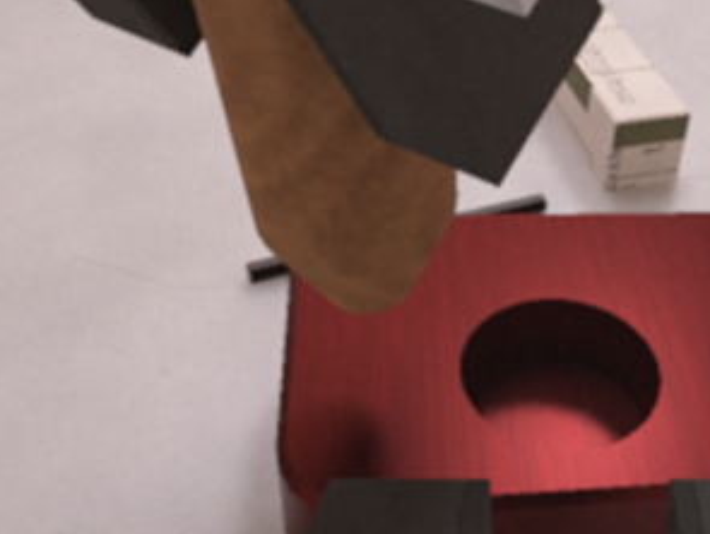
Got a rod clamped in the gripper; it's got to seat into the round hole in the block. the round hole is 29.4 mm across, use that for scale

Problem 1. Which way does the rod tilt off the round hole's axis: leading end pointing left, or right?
right

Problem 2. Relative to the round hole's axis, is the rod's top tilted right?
no

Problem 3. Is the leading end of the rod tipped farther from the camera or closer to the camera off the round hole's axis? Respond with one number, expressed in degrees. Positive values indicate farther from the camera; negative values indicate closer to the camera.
5

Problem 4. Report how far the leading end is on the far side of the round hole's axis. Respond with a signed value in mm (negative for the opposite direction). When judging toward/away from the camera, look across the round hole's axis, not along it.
-1

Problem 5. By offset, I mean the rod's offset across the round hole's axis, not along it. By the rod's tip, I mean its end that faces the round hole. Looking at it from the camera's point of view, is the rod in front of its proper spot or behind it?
front
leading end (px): [370, 281]
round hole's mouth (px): [561, 369]
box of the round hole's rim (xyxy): [459, 298, 661, 451]
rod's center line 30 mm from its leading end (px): [340, 101]
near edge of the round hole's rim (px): [563, 451]
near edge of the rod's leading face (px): [365, 314]
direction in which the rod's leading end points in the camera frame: [-0.03, 0.72, 0.70]
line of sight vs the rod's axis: 43°
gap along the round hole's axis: 16 mm
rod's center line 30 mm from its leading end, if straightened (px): [367, 88]
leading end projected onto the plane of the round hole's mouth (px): [371, 363]
